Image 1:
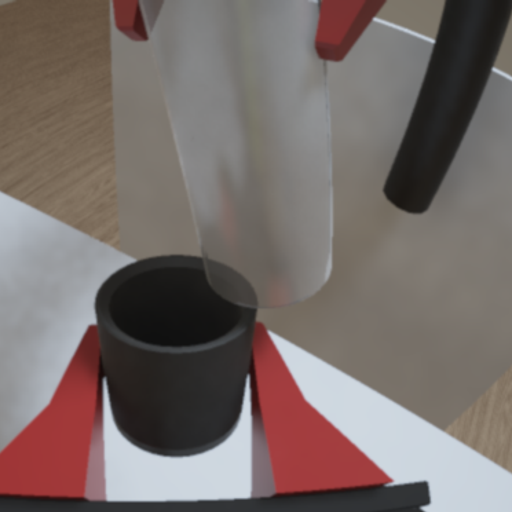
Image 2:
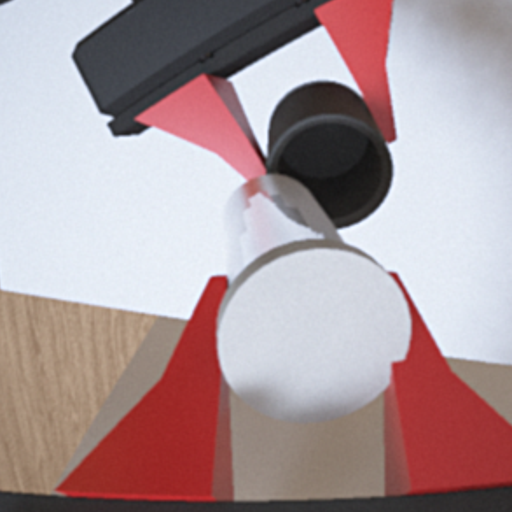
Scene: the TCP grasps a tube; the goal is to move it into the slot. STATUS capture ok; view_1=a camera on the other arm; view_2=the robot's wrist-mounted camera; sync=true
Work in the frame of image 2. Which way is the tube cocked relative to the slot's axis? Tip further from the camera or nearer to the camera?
further
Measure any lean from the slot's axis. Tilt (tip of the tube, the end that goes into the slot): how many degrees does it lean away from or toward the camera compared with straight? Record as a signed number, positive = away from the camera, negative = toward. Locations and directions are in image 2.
12°
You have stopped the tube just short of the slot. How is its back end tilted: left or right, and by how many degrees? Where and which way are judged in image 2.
Right, 8°
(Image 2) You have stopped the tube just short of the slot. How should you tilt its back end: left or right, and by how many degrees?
Left, 8°
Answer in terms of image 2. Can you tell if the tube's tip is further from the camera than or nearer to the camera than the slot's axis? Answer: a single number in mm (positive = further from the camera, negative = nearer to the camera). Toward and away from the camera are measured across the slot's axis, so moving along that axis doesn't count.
10.0
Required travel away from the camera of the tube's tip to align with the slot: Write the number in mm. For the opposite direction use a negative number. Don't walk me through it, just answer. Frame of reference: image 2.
-10.0
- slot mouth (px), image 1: (176, 295)
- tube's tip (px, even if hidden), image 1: (268, 266)
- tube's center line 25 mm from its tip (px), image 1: (257, 170)
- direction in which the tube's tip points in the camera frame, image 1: [0.21, 0.63, 0.75]
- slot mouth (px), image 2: (330, 175)
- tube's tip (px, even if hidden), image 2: (270, 222)
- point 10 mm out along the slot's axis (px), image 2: (333, 190)
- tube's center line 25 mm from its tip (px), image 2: (280, 250)
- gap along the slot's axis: 7.4 mm
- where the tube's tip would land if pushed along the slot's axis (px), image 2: (270, 210)
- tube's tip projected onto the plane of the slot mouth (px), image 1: (264, 293)
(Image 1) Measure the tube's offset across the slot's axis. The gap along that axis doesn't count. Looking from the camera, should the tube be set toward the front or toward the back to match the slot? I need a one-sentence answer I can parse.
It should be set toward the front.
